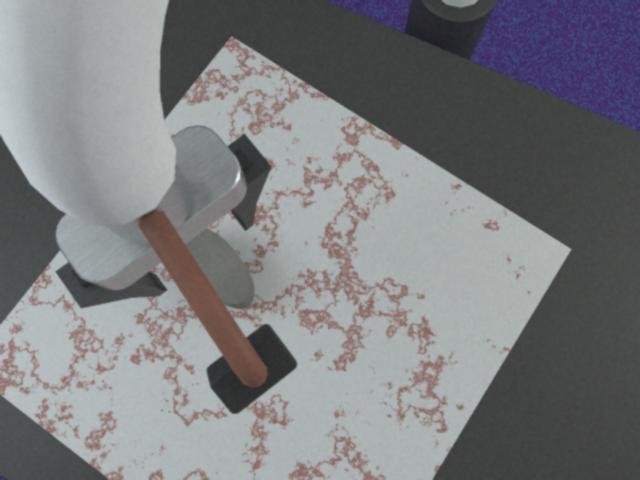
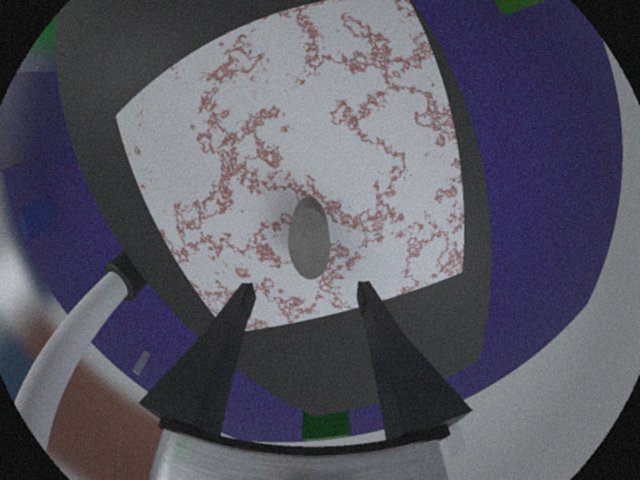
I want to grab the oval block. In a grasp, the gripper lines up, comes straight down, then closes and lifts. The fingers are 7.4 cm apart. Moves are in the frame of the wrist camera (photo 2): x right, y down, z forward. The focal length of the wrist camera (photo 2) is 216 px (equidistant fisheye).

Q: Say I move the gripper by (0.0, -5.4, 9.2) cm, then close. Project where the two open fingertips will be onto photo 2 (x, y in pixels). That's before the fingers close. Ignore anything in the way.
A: (277, 224) and (343, 223)

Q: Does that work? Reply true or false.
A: true

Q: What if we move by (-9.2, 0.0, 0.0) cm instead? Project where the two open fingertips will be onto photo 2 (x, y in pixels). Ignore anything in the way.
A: (159, 282) and (232, 286)

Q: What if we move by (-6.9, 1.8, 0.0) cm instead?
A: (180, 304) and (262, 311)

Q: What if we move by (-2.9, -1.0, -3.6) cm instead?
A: (192, 283) and (314, 285)

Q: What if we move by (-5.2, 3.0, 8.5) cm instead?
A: (235, 296) and (297, 298)

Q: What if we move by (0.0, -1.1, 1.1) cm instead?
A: (258, 273) and (354, 271)

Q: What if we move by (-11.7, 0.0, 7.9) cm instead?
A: (185, 269) and (239, 271)

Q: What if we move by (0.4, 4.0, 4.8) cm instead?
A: (275, 318) and (351, 317)

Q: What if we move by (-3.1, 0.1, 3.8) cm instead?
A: (235, 280) and (315, 280)
